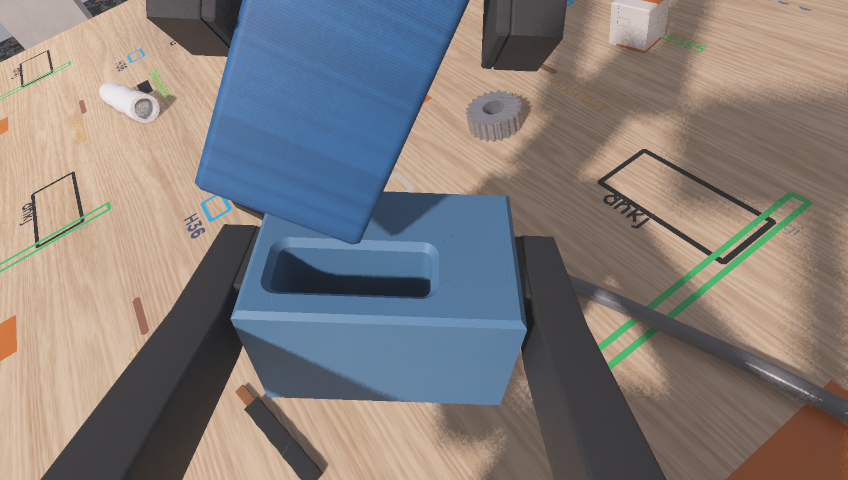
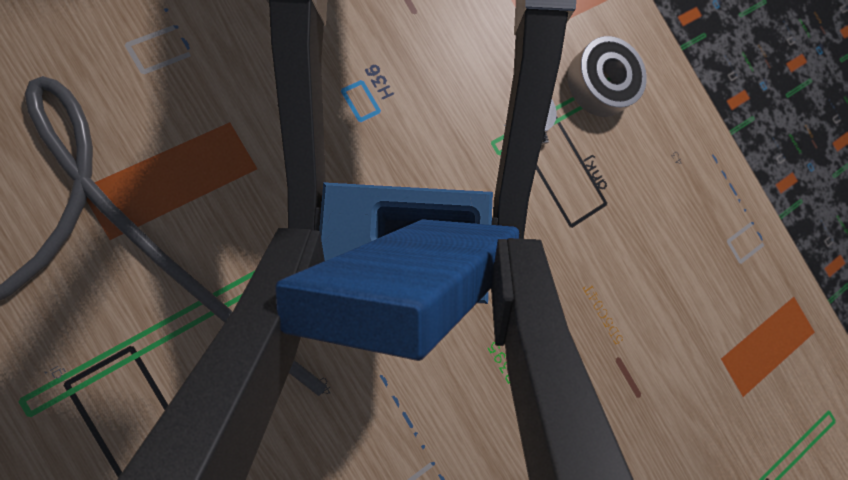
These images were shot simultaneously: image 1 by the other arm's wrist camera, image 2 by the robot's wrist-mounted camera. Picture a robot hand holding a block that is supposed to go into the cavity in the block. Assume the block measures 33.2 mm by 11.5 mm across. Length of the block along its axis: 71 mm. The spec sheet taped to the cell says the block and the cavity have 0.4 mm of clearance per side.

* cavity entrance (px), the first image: (352, 266)
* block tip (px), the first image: (283, 207)
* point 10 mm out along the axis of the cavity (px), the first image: (348, 235)
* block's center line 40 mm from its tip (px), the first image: (354, 11)
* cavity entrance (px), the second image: (425, 225)
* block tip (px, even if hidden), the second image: (467, 240)
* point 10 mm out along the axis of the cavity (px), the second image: (425, 221)
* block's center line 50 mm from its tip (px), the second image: (394, 287)
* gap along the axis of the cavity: 11 mm
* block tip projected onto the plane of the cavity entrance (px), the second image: (464, 244)
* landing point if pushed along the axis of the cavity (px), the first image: (293, 244)
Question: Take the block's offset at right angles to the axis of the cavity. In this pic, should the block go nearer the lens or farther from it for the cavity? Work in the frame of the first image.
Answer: Nearer
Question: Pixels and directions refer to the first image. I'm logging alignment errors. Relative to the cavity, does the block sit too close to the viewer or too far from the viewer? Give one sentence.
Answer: It sits too far from the viewer.
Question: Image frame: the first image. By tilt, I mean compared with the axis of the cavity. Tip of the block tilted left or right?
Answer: Left
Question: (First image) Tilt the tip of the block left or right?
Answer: Right
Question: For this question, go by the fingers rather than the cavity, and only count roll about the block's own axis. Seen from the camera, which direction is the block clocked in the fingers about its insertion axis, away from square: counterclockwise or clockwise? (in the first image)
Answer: counterclockwise
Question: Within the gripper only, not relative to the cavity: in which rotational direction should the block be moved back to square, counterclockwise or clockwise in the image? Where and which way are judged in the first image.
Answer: Clockwise
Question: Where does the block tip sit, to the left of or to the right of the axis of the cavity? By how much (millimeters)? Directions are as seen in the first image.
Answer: left, 12 mm
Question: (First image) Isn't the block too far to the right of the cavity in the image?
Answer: No
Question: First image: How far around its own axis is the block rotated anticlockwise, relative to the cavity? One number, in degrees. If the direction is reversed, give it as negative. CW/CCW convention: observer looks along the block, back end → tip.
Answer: -1
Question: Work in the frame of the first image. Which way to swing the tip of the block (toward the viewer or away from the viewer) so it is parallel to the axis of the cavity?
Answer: away
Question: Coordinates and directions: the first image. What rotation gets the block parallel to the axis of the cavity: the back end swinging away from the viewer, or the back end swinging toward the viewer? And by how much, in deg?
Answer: toward, 14 degrees
